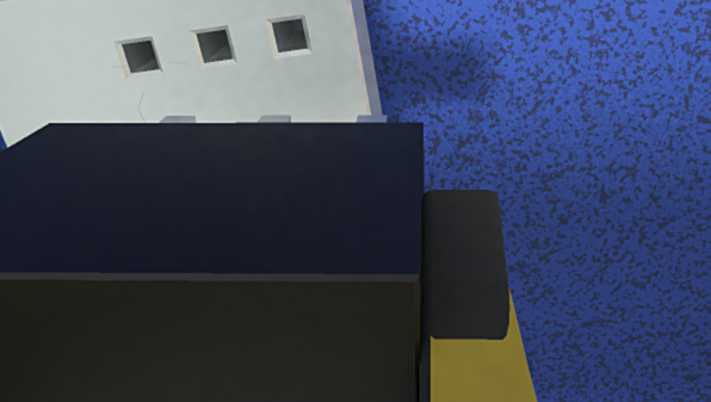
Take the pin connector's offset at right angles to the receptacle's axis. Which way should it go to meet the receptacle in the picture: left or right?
Left

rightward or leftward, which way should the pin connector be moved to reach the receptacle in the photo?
leftward

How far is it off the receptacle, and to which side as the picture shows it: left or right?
14 mm to the right

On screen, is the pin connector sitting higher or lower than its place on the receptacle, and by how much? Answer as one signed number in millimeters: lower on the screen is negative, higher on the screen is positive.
-5 mm

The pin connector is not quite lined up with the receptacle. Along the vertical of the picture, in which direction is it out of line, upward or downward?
Downward

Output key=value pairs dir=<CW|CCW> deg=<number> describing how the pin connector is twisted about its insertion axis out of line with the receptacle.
dir=CW deg=7
